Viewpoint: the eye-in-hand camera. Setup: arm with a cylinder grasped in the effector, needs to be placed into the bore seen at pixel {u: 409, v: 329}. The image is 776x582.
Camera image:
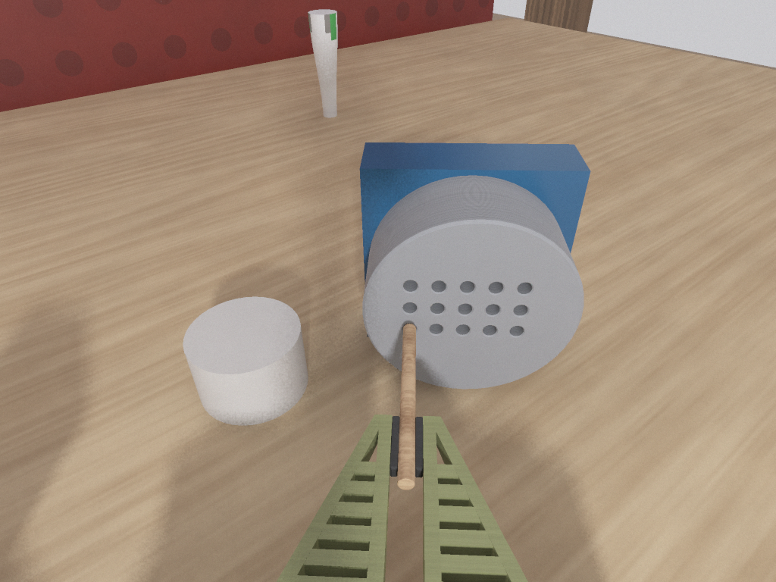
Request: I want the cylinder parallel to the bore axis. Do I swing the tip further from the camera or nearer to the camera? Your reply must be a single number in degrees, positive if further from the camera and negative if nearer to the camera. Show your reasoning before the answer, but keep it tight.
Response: If it were straight, the cylinder would be seen about 42° from end-on
It's seen about 38° from end-on
Its back end leans 42 - 38 = 4° nearer to the camera, so its tip points further from the camera
So: -4
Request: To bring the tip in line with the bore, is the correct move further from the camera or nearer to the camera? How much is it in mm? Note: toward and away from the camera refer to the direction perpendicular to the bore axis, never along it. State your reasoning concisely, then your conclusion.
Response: Tip at (409, 328), bore at (409, 329)
Gap along the axis ≈ 3.4 mm
Pushed straight in, it lands at (409, 321)
Its miss has a component of 7.5 px nearer to the camera
Scale that way ≈ 2.22 px/mm
Offset = 7.5 / 2.22 = 3.4 mm
So: further, 3.4 mm
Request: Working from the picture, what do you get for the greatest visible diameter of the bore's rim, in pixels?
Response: 14 px
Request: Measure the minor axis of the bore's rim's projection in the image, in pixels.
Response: 10 px
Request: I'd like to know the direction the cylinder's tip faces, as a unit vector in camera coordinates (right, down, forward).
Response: [0.05, -0.56, 0.83]
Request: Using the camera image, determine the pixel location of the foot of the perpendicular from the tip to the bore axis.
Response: (409, 335)
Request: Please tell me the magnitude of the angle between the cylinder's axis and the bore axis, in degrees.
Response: 3 deg
